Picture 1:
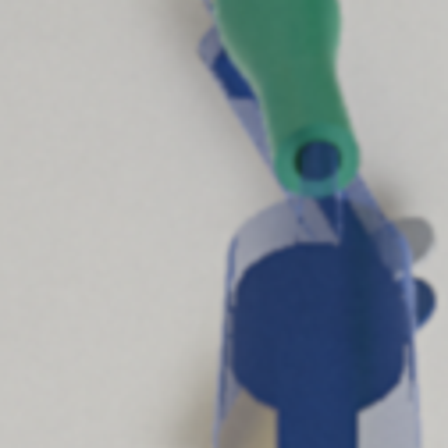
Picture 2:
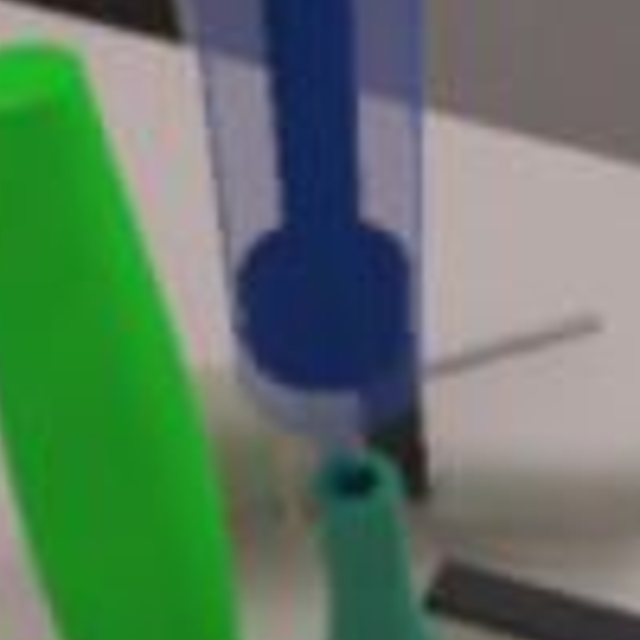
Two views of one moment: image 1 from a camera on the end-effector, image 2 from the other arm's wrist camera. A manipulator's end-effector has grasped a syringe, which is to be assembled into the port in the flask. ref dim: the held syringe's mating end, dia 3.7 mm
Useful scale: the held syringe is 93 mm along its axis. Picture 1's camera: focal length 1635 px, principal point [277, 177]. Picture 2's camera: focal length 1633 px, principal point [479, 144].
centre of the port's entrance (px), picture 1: [317, 161]
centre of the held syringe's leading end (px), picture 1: [319, 154]
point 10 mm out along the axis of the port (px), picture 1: [334, 226]
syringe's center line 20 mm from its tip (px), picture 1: [318, 317]
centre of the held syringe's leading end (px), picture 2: [337, 470]
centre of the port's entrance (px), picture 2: [354, 481]
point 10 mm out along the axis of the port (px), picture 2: [341, 393]
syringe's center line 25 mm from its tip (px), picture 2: [324, 271]
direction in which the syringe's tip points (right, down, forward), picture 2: [-0.02, 0.75, 0.66]
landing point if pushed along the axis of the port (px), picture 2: [338, 480]
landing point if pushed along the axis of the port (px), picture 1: [317, 147]
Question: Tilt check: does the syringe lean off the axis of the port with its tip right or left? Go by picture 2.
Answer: left
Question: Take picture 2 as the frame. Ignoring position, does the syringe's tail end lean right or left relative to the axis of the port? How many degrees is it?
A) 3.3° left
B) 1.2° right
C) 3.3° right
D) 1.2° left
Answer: C
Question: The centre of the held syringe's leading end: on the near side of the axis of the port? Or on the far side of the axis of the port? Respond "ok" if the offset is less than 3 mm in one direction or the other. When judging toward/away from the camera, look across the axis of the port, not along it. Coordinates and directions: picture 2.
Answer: ok
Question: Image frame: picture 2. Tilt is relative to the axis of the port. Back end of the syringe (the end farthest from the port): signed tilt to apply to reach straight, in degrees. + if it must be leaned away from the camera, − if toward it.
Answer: 10.5°
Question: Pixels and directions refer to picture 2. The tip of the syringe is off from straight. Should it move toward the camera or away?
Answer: toward
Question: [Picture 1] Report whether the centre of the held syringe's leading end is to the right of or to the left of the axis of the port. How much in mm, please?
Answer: 0 mm
